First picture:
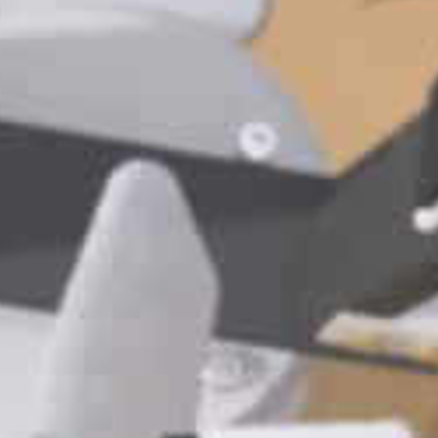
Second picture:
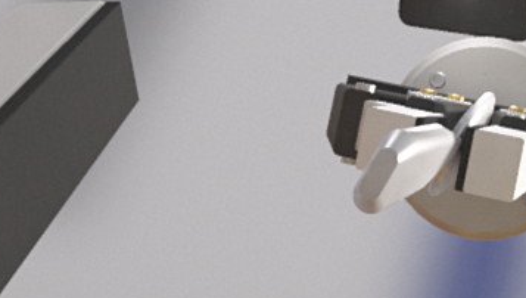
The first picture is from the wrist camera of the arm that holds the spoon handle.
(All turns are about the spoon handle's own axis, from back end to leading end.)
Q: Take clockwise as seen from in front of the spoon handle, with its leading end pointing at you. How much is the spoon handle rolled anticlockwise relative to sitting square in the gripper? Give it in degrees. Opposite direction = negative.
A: -19.2
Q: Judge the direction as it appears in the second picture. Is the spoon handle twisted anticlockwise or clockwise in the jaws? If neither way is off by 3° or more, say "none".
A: clockwise
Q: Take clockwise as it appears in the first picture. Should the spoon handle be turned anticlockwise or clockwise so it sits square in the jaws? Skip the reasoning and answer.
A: clockwise
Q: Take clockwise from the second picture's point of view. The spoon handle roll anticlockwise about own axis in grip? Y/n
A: no
